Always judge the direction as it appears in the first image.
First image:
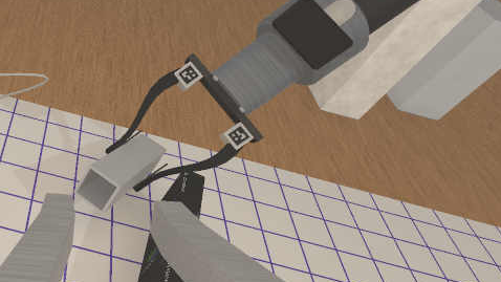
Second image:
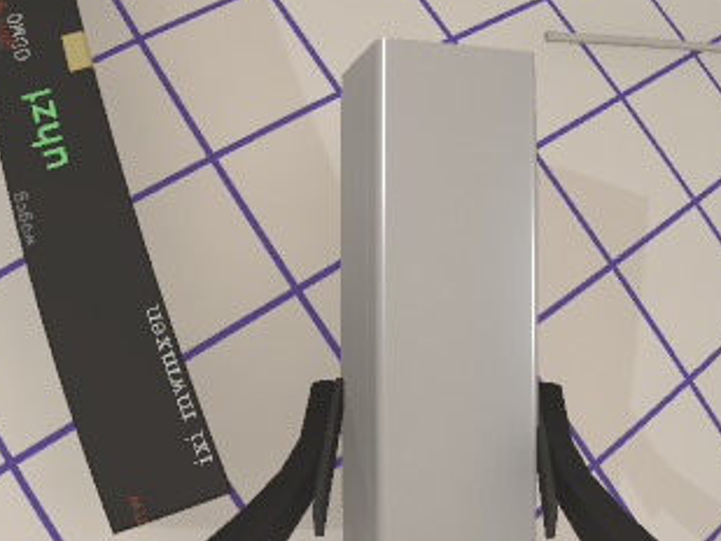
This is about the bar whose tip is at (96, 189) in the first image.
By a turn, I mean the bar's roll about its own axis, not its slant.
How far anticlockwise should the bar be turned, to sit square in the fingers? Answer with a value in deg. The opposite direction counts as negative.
-19
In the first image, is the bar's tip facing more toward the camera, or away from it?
toward
